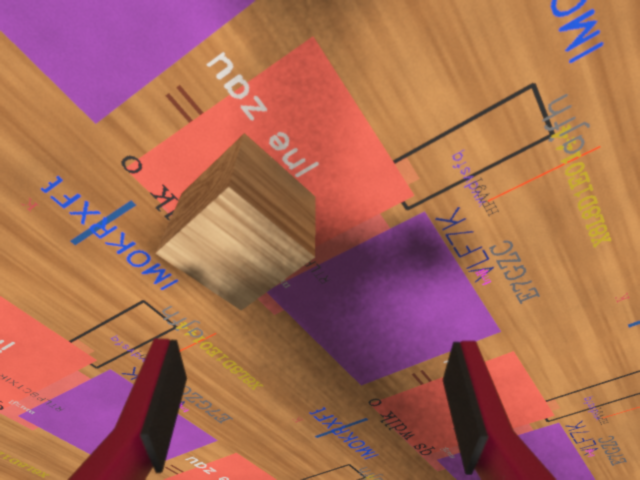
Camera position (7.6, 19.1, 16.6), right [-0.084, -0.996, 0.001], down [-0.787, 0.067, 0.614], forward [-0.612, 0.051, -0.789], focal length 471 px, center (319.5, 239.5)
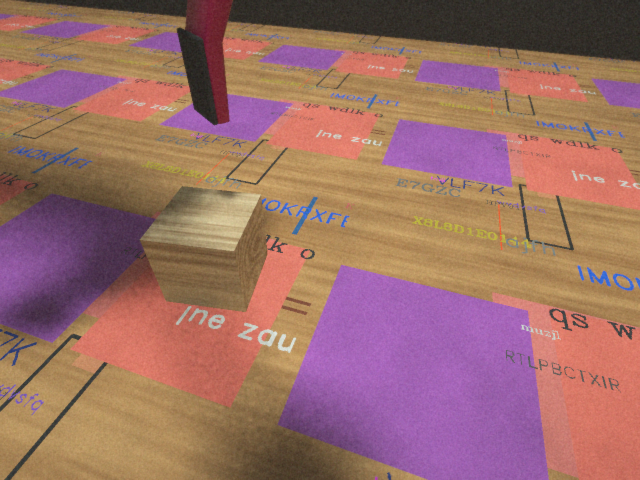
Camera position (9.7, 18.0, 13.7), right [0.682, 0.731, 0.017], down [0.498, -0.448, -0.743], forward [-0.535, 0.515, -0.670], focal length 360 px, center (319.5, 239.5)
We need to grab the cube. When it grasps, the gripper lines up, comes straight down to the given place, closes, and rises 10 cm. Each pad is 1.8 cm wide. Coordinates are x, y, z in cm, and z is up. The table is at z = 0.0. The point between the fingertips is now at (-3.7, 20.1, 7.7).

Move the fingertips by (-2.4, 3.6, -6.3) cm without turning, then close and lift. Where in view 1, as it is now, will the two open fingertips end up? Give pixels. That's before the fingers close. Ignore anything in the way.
(148, 280) and (327, 281)

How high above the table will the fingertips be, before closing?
1.5 cm

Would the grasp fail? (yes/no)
yes

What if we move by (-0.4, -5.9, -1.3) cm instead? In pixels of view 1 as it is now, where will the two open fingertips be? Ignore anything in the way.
(379, 324) and (626, 326)
